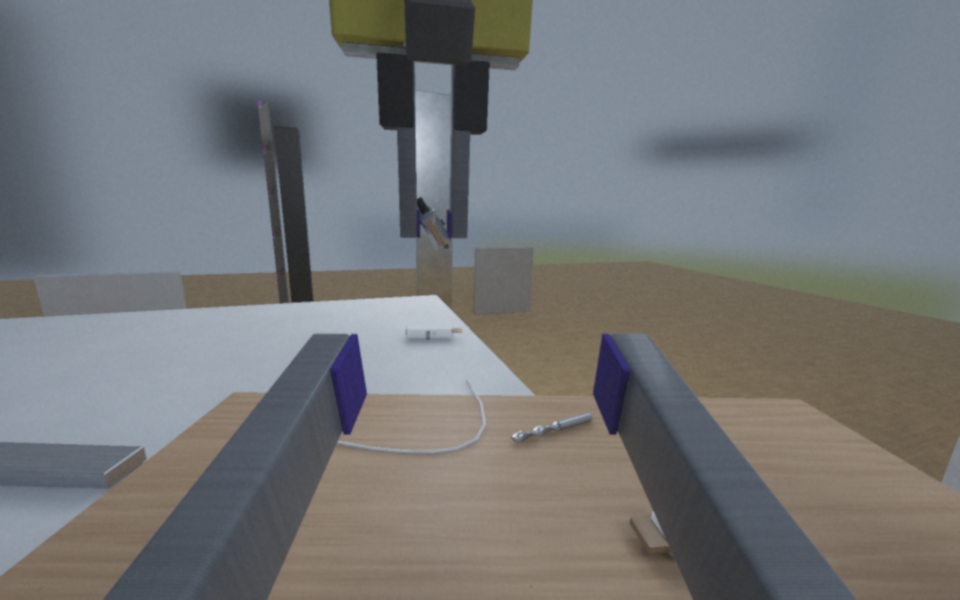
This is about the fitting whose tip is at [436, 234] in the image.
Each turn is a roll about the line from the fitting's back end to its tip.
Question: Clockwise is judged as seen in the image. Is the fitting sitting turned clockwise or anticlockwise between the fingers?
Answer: Anticlockwise
